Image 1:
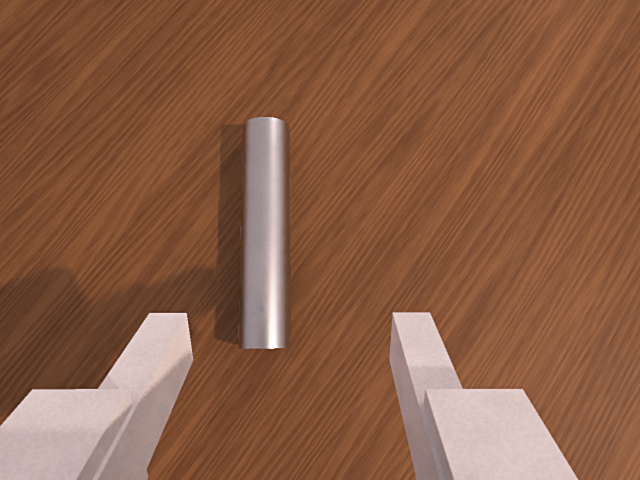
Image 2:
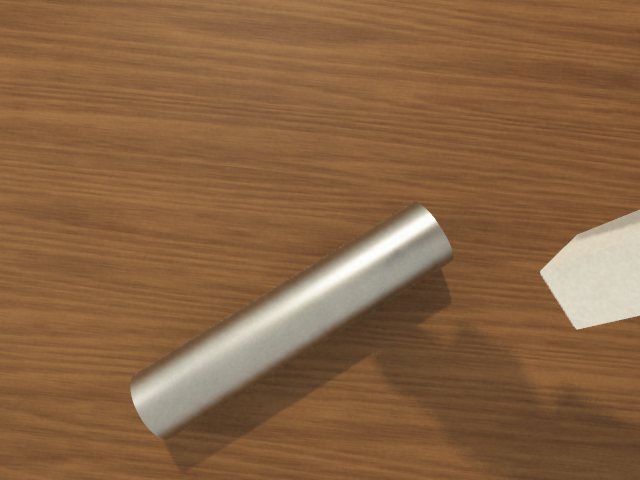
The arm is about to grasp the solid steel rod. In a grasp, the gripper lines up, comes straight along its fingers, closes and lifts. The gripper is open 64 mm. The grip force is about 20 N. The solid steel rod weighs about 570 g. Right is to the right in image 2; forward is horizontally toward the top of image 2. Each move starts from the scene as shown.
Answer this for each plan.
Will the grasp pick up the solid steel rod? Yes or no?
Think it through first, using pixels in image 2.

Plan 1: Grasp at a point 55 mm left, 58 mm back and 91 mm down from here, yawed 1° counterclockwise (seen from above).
Open fingertips: (207, 274) and (293, 420)
Their height above the table: 13 mm
Way in: clear.
The fingers overlap it by 23 mm from their tips.
Width at the pads: 26 mm
Once gripped, the pads press on it head-on.
Weight: about 570 g
Center of mass: (295, 316)
The pads can hold that.
Answer: Yes

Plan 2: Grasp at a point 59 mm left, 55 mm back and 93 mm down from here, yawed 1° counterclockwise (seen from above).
Open fingertips: (197, 268) and (281, 413)
Their height above the table: 11 mm
Way in: clear.
The fingers overlap it by 25 mm from their tips.
Width at the pads: 27 mm
Once gripped, the pads press on it head-on.
Weight: about 570 g
Center of mass: (295, 316)
The pads can hold that.
Answer: Yes

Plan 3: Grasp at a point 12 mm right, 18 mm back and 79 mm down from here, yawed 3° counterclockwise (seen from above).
Open fingertips: (378, 167) and (480, 314)
Their height above the table: 25 mm
Way in: clear.
The fingers overlap it by 5 mm from their tips.
They meet a corner or a slope.
That's too steep for friction to hold.
Answer: No
